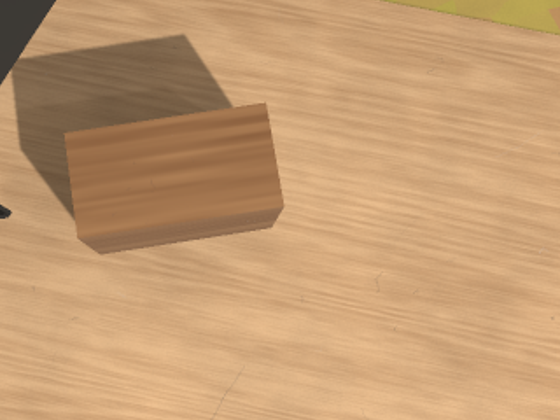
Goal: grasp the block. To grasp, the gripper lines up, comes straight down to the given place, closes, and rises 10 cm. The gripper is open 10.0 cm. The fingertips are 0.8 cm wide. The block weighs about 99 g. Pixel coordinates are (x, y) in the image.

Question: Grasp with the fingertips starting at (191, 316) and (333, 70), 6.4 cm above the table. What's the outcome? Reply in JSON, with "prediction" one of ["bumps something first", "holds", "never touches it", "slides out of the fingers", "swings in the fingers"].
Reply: {"prediction": "never touches it"}
